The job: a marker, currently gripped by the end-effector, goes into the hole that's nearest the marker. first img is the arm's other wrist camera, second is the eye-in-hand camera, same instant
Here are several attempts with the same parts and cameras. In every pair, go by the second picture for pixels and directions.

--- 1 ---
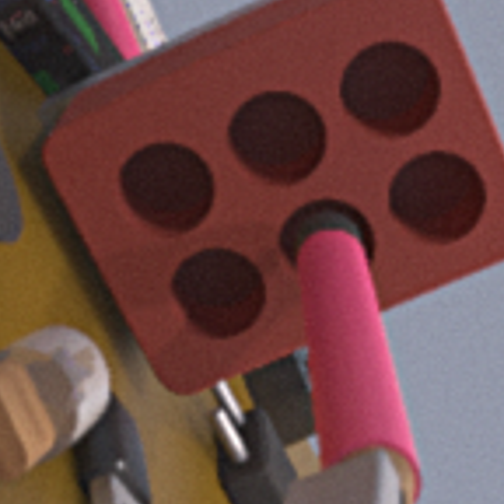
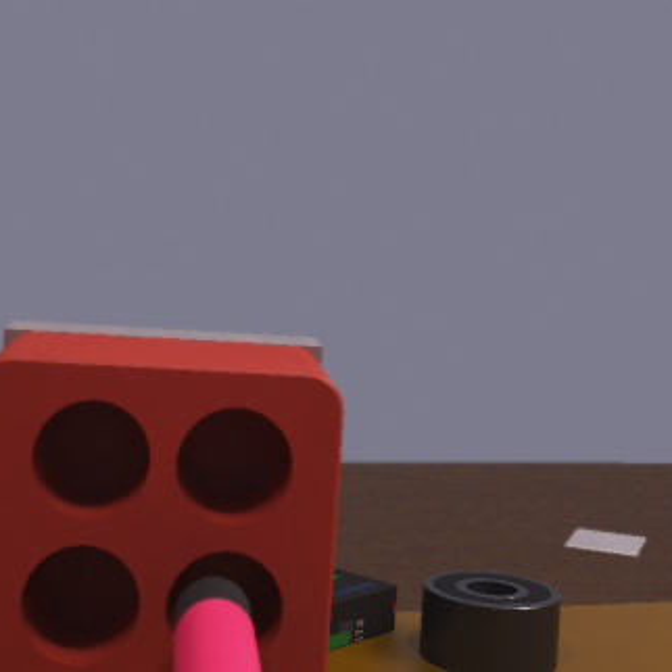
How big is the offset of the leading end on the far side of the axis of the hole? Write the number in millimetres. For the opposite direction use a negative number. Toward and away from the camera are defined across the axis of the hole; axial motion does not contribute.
-1

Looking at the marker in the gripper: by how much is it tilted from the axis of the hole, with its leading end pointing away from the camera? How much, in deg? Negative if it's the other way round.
0

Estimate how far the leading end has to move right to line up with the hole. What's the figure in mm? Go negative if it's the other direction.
2

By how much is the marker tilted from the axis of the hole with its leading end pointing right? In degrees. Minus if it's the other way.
0

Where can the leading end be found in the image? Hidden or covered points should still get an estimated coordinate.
[212, 613]

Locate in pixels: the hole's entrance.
[224, 610]

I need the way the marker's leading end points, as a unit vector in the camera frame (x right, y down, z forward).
[-0.11, 0.05, 0.99]

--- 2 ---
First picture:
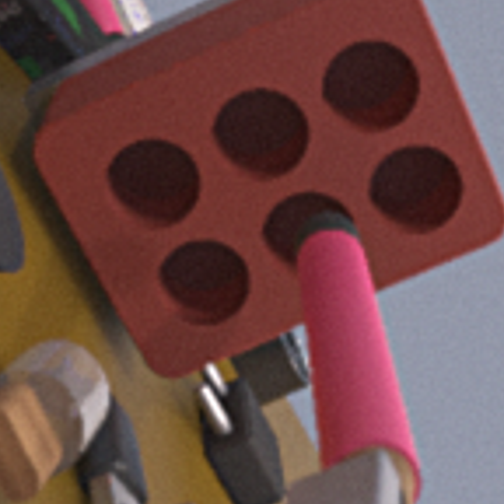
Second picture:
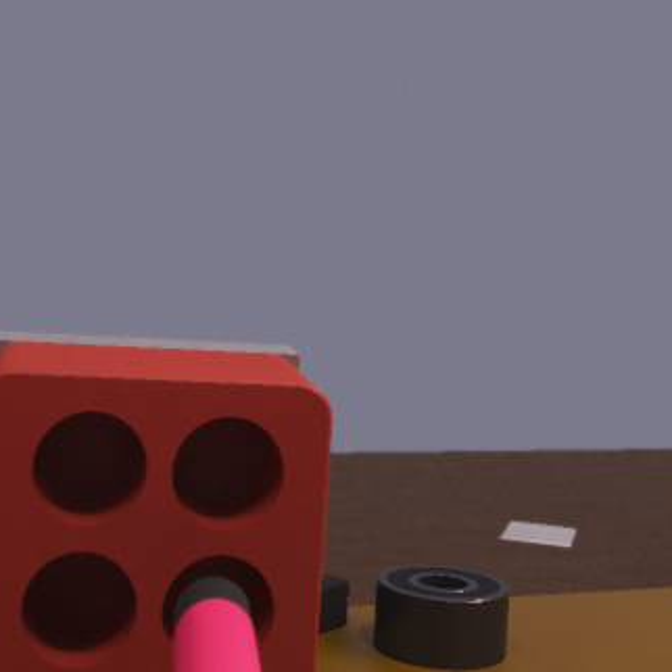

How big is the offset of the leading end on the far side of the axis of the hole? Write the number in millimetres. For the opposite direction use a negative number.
-5

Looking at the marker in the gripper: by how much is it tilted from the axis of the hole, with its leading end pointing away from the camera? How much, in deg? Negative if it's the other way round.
1

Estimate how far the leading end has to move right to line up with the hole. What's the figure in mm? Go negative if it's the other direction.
1

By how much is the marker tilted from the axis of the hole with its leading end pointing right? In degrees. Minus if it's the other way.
3

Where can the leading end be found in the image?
[212, 613]

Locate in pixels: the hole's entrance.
[218, 612]

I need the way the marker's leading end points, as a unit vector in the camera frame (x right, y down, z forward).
[-0.11, 0.05, 0.99]

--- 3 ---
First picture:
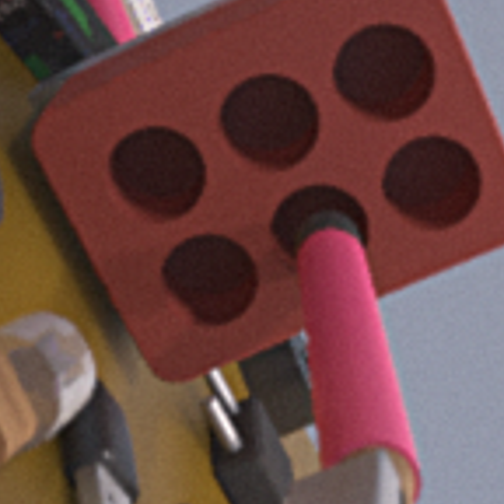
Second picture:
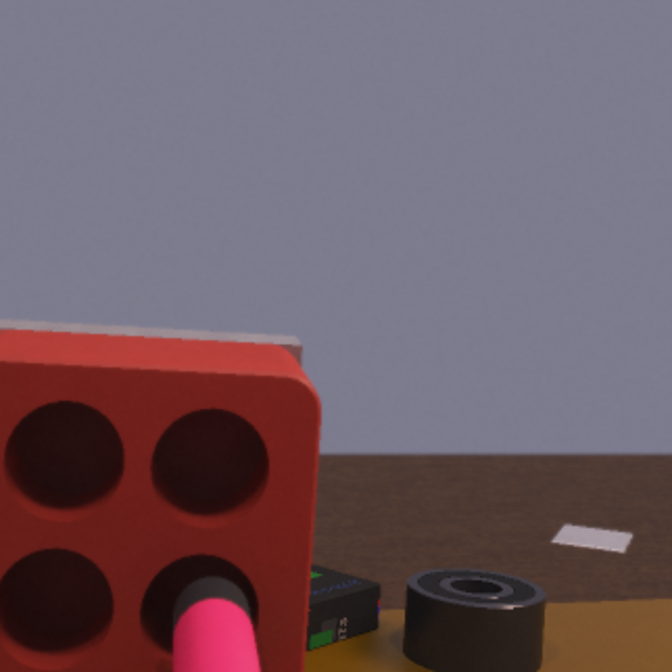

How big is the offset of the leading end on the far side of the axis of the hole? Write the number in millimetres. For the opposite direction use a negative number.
0

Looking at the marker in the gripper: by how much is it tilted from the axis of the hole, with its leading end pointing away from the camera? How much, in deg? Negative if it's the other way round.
0

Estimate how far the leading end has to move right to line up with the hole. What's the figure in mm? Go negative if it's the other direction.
-2

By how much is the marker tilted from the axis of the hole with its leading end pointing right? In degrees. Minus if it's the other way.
0

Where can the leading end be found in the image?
[211, 613]

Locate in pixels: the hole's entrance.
[199, 614]

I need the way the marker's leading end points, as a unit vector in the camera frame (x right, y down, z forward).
[-0.11, 0.05, 0.99]

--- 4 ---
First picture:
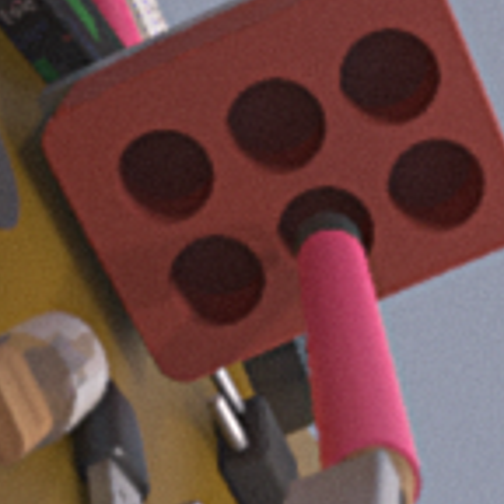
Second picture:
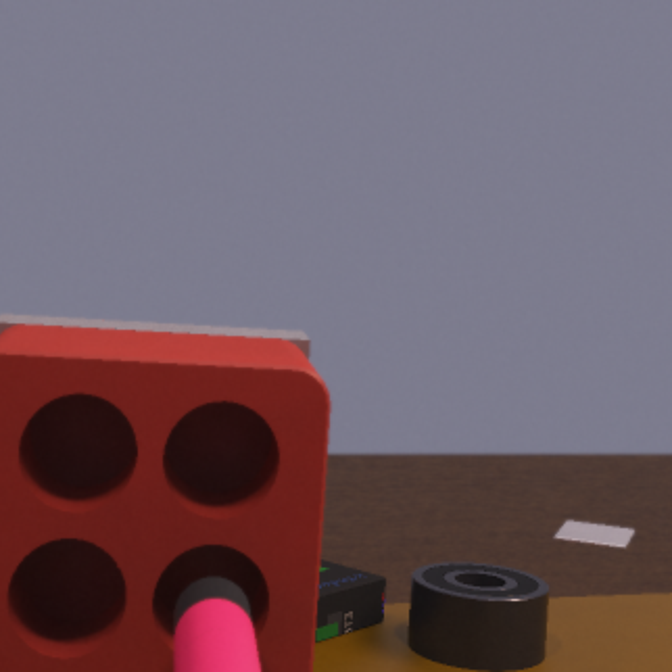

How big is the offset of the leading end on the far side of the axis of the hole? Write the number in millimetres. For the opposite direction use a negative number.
0

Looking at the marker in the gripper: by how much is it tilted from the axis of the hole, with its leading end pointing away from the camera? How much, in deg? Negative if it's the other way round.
0

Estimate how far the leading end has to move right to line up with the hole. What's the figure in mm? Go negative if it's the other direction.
0

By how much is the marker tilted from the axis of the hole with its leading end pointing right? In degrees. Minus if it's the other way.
0

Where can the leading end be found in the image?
[212, 613]

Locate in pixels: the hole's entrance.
[211, 603]

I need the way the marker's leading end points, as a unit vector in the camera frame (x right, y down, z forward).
[-0.11, 0.05, 0.99]

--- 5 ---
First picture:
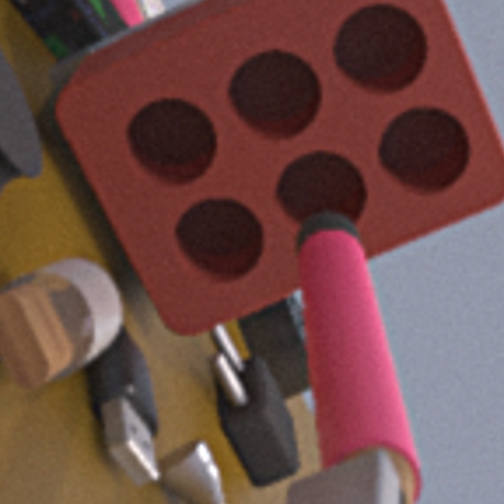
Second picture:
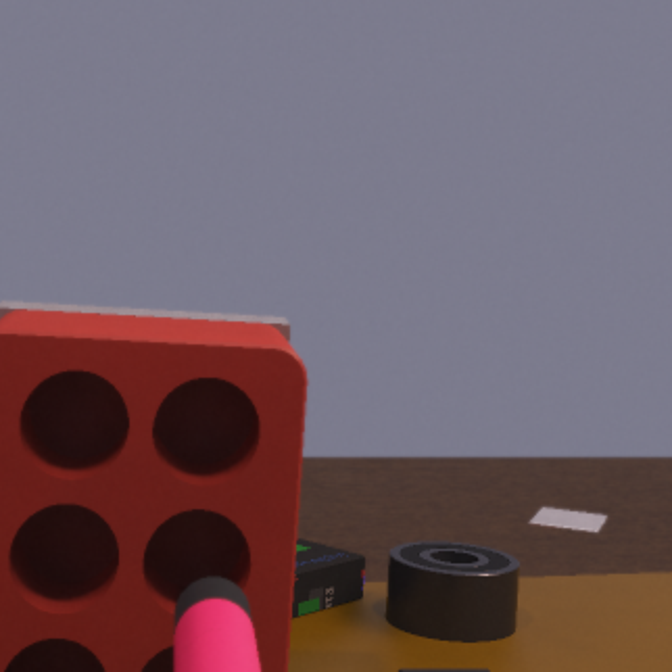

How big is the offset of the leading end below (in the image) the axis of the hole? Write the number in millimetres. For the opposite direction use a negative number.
1

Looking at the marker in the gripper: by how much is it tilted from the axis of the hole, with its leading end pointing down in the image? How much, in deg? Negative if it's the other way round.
0

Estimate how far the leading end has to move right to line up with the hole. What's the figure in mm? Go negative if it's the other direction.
-2

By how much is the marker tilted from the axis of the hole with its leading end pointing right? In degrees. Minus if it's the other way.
0

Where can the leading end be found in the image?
[212, 613]

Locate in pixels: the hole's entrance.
[197, 563]

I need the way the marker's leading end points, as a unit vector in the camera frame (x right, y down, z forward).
[-0.11, 0.05, 0.99]
